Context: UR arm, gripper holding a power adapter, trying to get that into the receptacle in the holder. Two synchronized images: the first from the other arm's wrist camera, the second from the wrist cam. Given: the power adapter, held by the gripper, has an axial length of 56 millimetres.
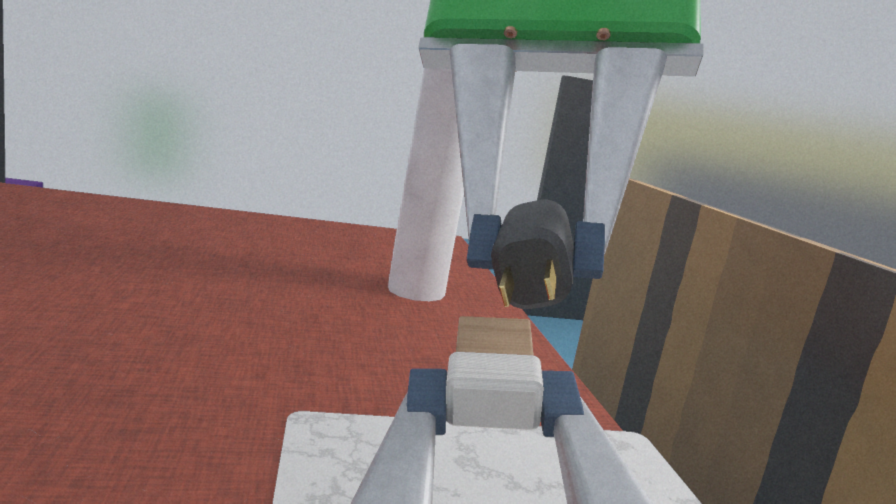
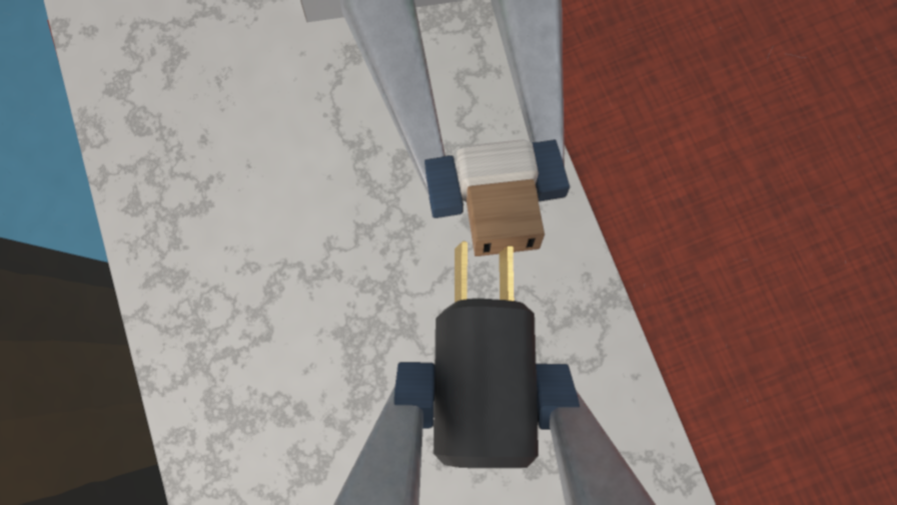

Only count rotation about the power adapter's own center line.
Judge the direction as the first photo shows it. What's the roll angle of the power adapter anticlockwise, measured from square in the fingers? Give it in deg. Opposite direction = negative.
16

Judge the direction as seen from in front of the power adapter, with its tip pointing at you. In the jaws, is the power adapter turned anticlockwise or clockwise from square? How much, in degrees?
16° anticlockwise
